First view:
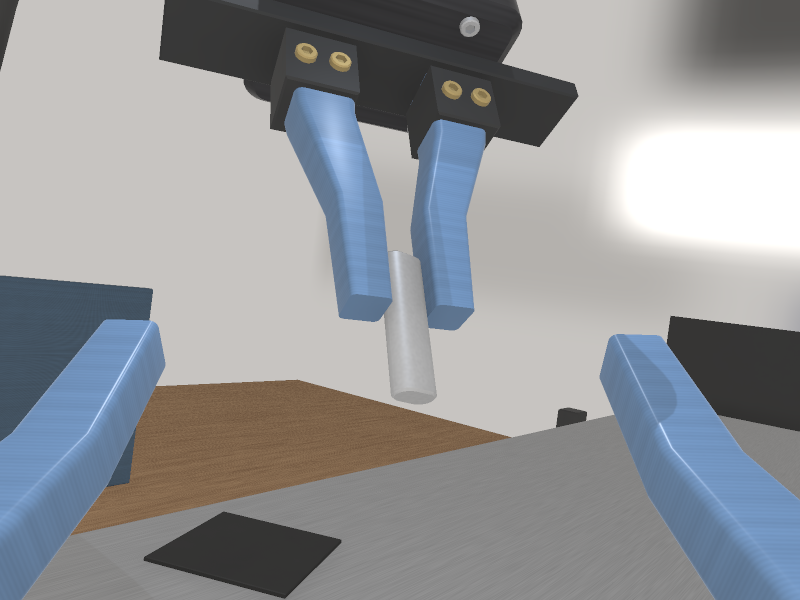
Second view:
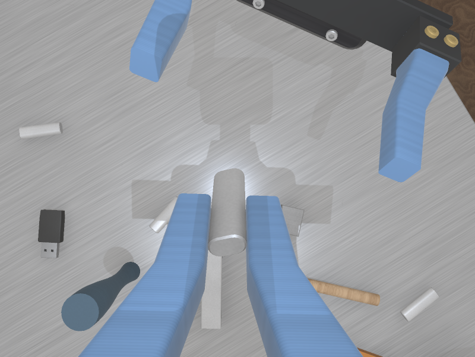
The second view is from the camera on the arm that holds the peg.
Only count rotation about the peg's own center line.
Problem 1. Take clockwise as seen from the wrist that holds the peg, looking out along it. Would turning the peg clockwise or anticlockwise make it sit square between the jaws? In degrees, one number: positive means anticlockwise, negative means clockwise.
-17

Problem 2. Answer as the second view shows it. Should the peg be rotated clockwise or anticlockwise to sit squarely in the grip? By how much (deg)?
clockwise, 17°
